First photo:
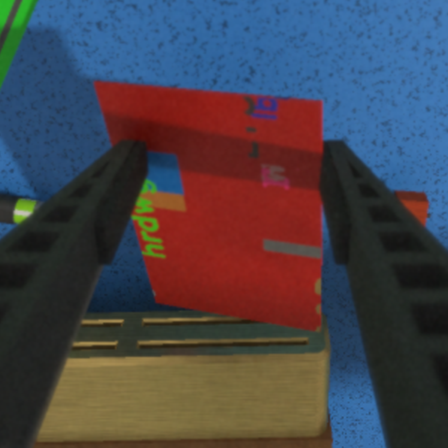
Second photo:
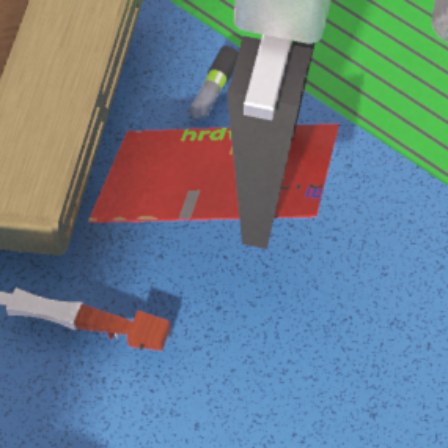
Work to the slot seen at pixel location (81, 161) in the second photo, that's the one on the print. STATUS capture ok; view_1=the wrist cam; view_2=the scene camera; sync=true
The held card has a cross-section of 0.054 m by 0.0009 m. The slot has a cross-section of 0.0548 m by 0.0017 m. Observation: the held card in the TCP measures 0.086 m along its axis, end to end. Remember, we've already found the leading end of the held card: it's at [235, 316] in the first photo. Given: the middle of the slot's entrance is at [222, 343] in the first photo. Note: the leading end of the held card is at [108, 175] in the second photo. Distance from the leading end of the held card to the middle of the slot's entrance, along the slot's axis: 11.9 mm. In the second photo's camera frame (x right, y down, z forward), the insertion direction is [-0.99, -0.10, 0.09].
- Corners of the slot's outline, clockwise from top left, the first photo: [141, 342], [304, 339], [304, 343], [140, 347]
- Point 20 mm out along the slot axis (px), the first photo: [218, 297]
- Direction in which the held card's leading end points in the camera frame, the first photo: [0.06, 0.79, 0.61]
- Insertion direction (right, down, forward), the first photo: [0.03, 0.88, 0.47]
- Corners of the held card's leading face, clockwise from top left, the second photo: [125, 133], [126, 135], [89, 220], [89, 218]
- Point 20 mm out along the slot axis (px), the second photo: [132, 166]
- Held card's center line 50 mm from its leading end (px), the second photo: [234, 171]
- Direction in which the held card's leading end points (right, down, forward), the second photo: [-0.98, 0.03, 0.20]
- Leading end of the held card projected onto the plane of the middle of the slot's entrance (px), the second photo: [78, 171]
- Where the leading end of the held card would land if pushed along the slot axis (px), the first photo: [237, 342]
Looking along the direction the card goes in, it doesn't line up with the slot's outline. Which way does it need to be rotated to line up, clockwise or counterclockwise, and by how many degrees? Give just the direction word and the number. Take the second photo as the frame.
counterclockwise 14.6
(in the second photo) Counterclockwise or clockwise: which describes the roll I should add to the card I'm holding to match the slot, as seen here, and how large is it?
Counterclockwise, 14.6°.
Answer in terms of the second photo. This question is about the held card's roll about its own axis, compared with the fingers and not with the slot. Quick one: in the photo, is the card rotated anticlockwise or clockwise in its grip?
It's rotated clockwise in its grip.
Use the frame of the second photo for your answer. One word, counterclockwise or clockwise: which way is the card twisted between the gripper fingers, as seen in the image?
clockwise
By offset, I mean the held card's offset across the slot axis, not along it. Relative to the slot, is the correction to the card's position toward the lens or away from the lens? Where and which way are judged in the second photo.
Away from the lens
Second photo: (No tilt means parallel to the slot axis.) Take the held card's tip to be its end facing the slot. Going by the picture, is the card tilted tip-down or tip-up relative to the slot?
tip-down
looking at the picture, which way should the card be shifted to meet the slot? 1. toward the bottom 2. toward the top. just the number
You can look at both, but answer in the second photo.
2
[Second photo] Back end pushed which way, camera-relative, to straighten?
Away from the camera.
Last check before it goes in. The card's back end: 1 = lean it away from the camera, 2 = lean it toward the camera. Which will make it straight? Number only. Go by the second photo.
1
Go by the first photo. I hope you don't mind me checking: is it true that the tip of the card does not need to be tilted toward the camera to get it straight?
No
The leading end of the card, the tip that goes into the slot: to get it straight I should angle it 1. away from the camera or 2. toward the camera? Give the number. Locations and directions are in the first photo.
2
